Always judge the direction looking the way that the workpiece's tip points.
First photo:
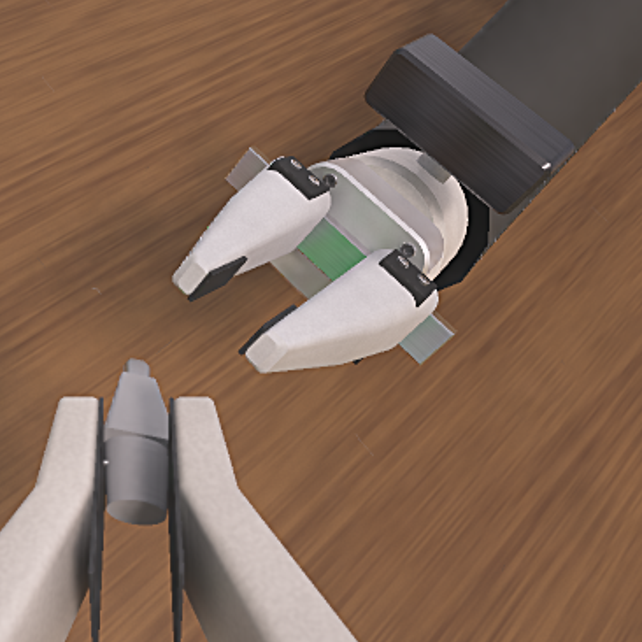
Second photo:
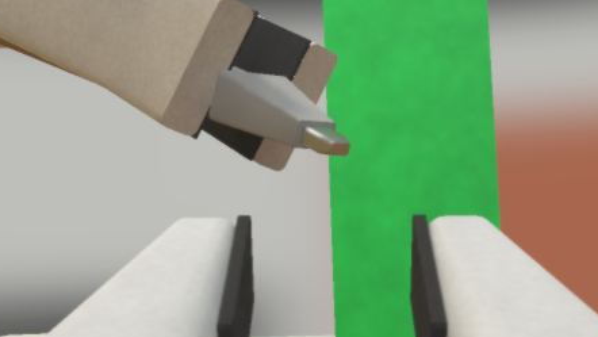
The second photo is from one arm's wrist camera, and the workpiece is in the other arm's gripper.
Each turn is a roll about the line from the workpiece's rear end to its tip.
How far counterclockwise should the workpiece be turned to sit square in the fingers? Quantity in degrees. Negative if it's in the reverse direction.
15

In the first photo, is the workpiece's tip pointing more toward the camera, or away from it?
away
